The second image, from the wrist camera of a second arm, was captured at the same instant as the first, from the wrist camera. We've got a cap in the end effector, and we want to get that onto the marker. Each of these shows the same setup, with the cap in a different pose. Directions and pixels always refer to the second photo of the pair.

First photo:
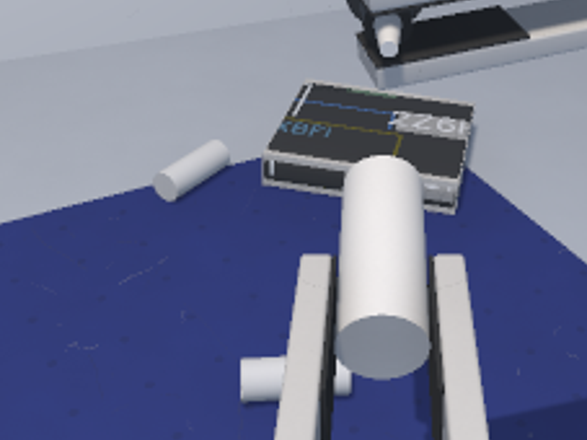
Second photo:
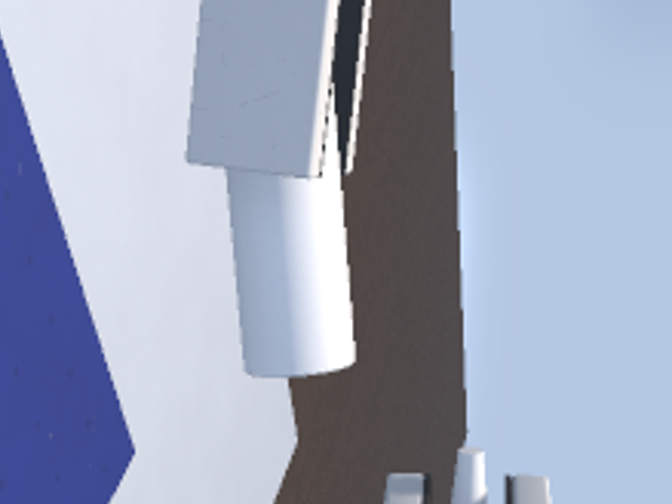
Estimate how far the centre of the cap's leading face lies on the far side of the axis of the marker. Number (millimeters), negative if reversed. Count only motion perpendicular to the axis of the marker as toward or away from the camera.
4.8

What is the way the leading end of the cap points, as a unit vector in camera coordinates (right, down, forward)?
[0.07, 0.99, 0.10]

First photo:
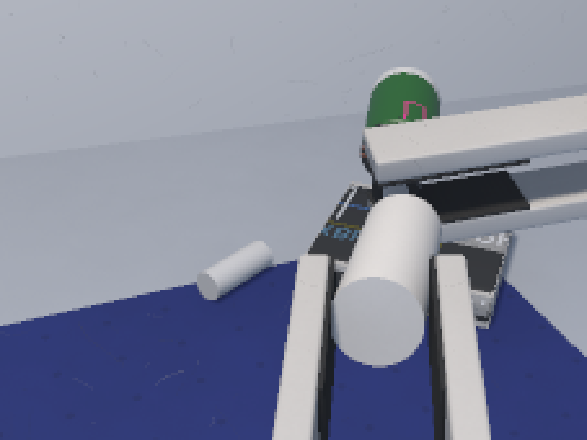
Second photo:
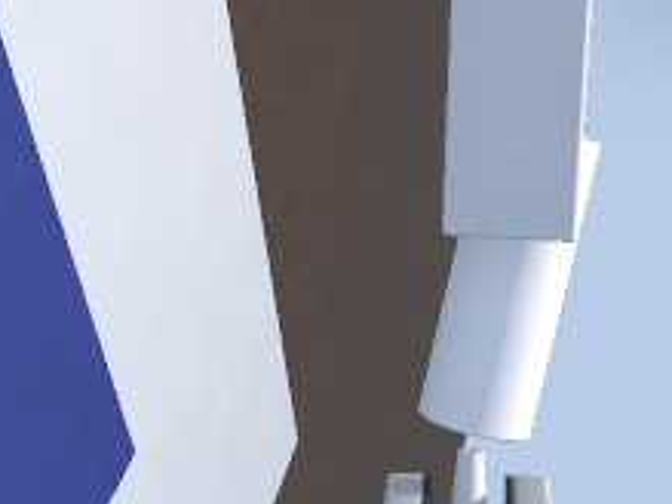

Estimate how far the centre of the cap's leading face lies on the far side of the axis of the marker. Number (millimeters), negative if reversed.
-2.5

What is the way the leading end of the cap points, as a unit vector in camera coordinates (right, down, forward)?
[-0.23, 0.97, 0.08]
